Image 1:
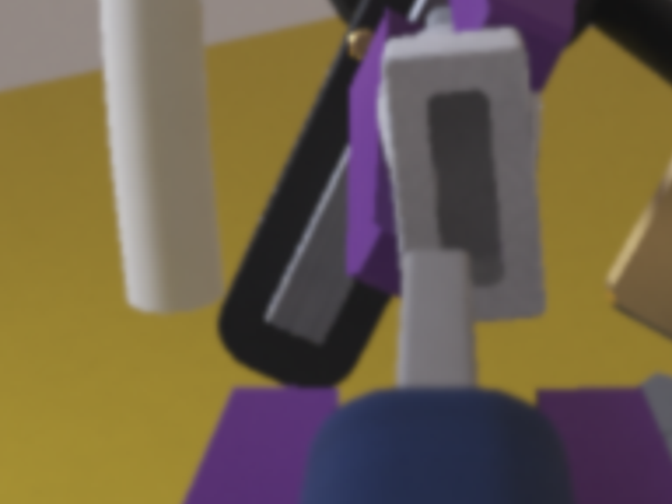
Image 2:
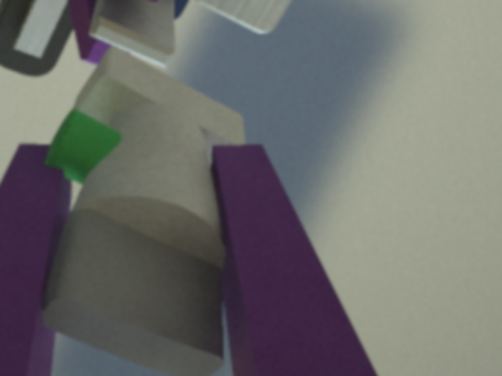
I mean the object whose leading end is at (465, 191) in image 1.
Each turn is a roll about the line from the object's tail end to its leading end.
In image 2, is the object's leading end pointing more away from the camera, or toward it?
away
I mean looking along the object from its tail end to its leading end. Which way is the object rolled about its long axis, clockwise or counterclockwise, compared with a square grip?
clockwise
